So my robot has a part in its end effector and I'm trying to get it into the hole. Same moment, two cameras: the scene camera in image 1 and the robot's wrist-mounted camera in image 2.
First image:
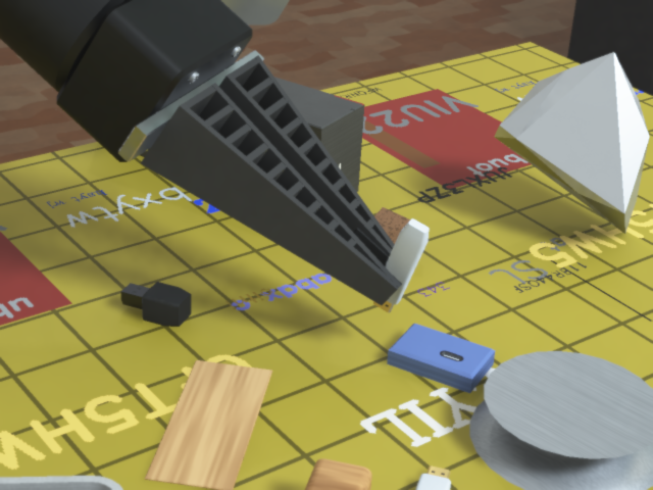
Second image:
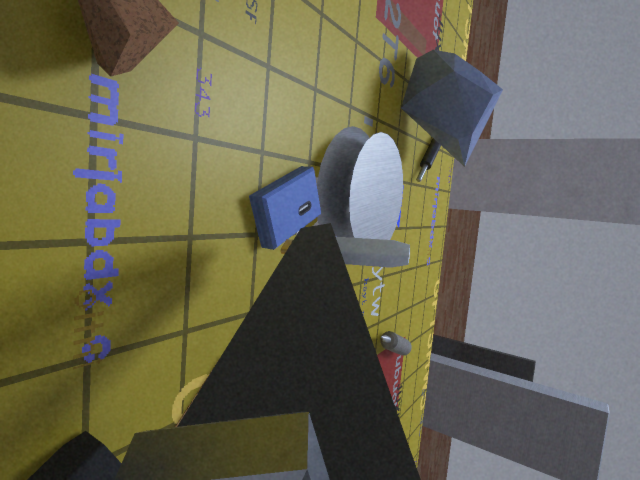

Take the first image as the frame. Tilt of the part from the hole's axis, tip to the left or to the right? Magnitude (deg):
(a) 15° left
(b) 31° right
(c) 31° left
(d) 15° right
a

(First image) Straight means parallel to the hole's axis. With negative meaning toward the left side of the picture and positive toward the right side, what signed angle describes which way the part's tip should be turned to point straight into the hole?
+15°

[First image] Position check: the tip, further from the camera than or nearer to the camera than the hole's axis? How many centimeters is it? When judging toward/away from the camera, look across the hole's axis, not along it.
further, 1.18 cm

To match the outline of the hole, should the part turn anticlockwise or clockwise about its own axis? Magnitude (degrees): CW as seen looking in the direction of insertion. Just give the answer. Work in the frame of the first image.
clockwise, 4°

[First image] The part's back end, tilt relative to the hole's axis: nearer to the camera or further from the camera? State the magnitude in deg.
nearer, 12°

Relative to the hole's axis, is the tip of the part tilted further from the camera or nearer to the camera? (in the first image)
further
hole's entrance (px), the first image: x=451, y=356
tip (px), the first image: x=381, y=307
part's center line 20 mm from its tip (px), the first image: x=396, y=274
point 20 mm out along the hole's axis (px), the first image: x=456, y=315
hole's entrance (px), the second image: x=304, y=208
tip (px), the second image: x=283, y=246
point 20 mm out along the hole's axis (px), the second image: x=342, y=212
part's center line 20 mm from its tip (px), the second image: x=334, y=249
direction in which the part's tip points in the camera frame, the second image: [-0.97, -0.06, 0.25]
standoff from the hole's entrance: 1.25 cm
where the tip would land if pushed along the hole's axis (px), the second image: x=259, y=242
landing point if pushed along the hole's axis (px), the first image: x=379, y=332
